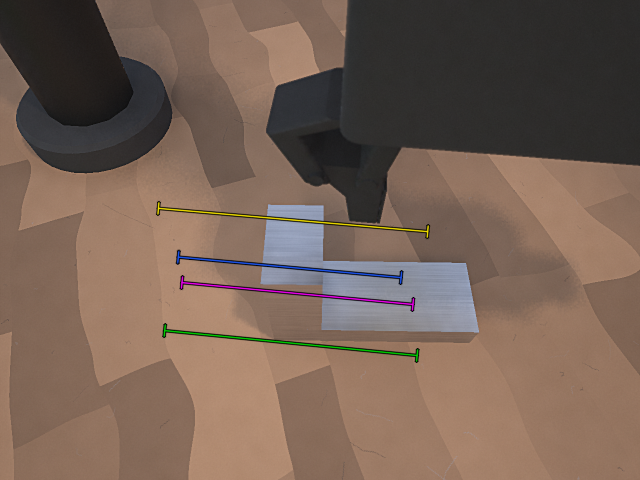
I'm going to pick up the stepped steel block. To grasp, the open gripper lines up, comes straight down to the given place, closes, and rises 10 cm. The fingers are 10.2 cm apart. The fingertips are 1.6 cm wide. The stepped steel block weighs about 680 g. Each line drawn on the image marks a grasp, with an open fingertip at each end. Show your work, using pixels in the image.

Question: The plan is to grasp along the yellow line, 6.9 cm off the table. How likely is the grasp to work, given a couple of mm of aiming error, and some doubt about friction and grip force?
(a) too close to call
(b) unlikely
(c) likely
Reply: Open fingertips: [158, 208] and [427, 231]
Way in: clear.
Between the pads: nothing. They close 0.8 cm short of it.
Answer: b
